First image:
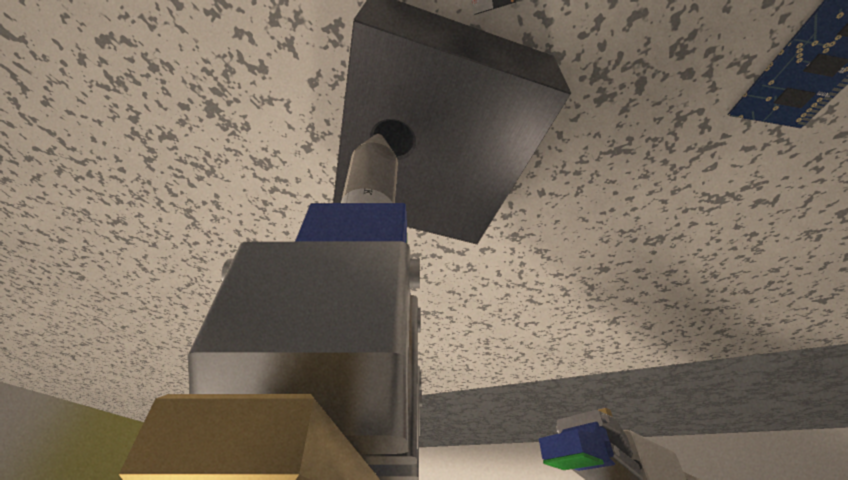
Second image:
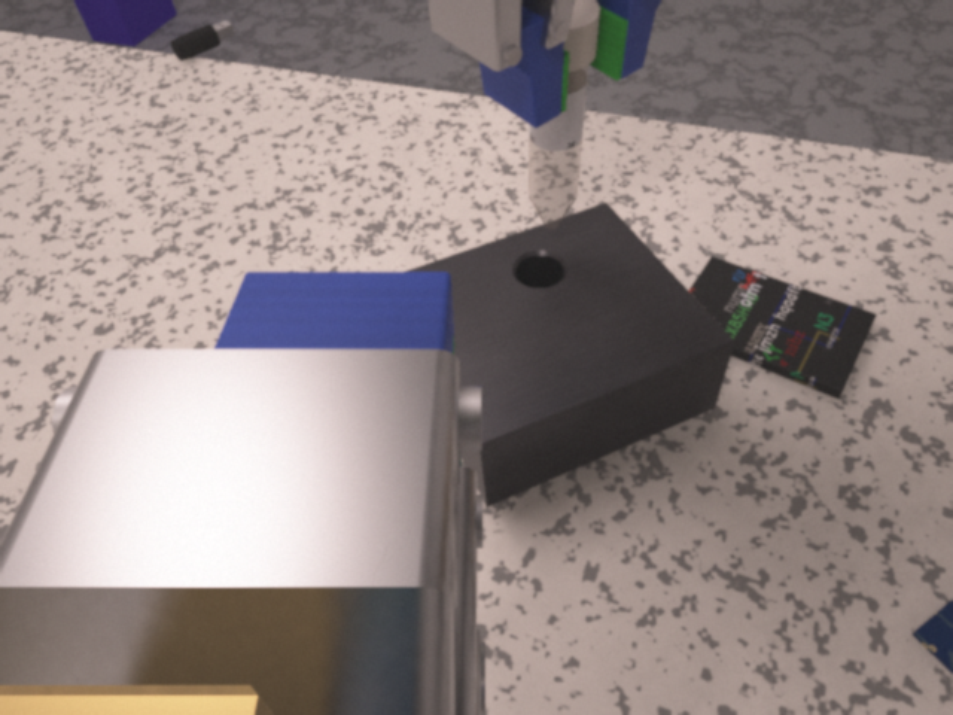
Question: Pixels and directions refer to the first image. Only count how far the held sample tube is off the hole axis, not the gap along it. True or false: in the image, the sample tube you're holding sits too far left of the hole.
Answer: True
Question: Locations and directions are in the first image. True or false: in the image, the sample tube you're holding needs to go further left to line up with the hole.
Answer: False
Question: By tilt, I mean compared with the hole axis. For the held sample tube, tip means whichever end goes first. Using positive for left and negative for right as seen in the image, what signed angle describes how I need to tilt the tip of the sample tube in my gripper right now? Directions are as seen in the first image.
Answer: -5°
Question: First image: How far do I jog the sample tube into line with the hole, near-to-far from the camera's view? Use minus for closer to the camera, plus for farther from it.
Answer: +7.0 mm
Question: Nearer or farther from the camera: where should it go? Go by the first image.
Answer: farther
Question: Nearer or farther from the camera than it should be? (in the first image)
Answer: nearer
